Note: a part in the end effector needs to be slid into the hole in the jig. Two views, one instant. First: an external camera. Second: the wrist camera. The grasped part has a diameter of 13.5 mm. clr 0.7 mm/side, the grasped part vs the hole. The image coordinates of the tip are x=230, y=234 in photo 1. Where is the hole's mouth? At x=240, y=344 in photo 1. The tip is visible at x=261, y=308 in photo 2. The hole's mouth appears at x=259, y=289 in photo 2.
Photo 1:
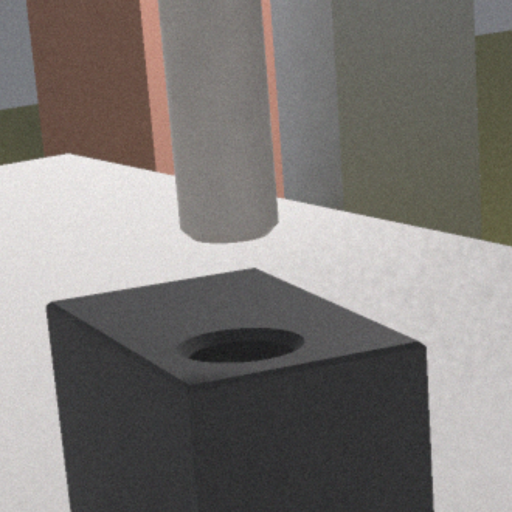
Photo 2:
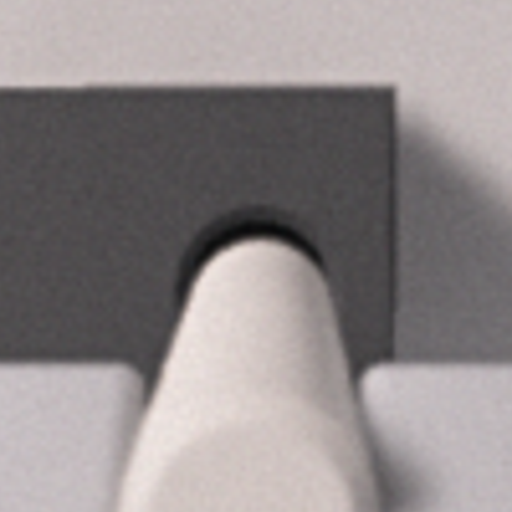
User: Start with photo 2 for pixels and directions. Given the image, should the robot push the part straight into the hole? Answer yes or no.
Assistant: Yes. It's lined up and straight, so guide it straight in.
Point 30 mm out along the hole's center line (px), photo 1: x=222, y=128
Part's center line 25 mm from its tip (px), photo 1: x=213, y=47
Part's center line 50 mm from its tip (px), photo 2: x=256, y=389
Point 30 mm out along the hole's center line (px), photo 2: x=260, y=325
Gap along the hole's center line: 15.6 mm
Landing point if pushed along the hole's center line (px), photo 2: x=260, y=291
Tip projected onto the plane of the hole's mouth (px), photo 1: x=239, y=345
